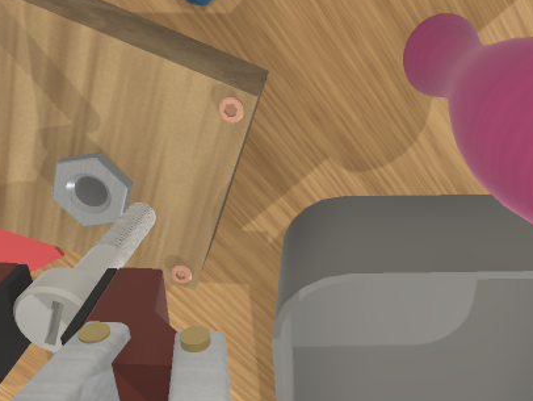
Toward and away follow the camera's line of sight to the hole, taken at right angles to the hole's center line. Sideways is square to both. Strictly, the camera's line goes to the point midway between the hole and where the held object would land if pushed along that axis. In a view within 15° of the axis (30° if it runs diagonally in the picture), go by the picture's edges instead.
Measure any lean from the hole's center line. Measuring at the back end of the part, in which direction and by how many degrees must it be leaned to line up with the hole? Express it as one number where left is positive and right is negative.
-2°
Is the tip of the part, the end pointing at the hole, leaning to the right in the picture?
Yes
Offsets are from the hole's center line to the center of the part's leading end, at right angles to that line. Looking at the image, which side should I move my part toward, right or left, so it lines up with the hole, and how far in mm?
Left, 13.9 mm
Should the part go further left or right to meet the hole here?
left
